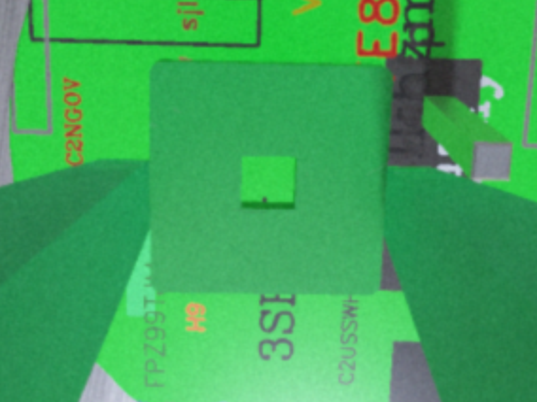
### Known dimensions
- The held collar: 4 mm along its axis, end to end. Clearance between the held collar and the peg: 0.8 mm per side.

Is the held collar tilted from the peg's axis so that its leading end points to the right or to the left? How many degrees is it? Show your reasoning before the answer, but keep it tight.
Leading end at x=267, y=176
10 mm back along its center line: x=270, y=193
If it were straight, that would be at x=267, y=193
The difference has a component of 3.0 px to the right
At about 7.16 px/mm, that's 3.0 / 7.16 = 0.4 mm
Its back end leans asin(0.4 / 10) = 2° that way, so its leading end points to the left
So: left, 2°
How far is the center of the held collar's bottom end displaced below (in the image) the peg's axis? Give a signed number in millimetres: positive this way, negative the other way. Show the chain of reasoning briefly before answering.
Leading end at x=267, y=176, peg at x=492, y=162
Gap along the axis ≈ 12.2 mm
Pushed straight on, it lands at x=268, y=158
Its miss has a component of 3.1 px toward the top of the picture
Scale that way ≈ 5.96 px/mm
Offset = 3.1 / 5.96 = 0.5 mm
So: -0.5
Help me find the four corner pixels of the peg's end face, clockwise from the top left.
x=477, y=145, x=510, y=146, x=507, y=178, x=474, y=177
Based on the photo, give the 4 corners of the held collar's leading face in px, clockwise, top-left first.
x=151, y=58, x=389, y=63, x=375, y=285, x=152, y=282
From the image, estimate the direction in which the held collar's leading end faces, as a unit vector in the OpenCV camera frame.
[-0.04, -0.26, 0.97]
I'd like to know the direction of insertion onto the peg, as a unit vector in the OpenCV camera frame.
[0.01, -0.25, 0.97]
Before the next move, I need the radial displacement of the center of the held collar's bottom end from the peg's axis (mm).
36.6 mm
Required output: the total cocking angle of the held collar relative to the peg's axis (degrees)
2°
